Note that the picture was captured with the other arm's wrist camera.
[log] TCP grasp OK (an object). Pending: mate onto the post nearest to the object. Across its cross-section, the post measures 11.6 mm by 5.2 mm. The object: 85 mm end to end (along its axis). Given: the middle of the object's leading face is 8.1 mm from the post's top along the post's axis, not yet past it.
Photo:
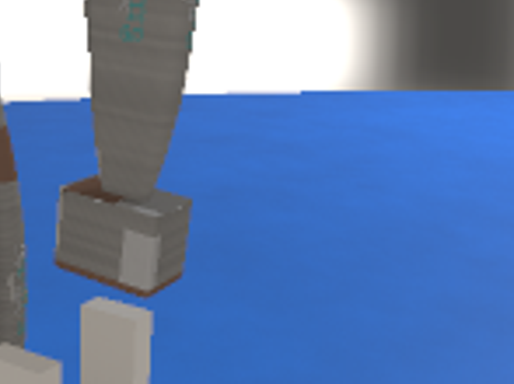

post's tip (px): (116, 308)
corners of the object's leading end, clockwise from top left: (51, 266), (93, 247), (184, 277), (146, 300)
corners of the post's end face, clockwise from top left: (80, 304), (97, 296), (152, 311), (135, 320)
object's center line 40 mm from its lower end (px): (139, 31)
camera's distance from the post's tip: 14.7 cm
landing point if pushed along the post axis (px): (117, 317)
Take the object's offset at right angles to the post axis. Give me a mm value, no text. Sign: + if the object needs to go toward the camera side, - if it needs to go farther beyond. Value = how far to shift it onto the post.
-4
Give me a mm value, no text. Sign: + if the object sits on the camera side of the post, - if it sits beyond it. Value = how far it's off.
4
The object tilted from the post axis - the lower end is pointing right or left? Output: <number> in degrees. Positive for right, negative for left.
-5
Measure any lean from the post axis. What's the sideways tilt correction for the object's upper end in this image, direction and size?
Left, 5°
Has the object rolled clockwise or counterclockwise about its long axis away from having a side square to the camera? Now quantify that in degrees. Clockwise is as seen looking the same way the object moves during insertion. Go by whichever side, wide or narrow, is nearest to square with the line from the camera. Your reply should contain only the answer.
clockwise, 31°
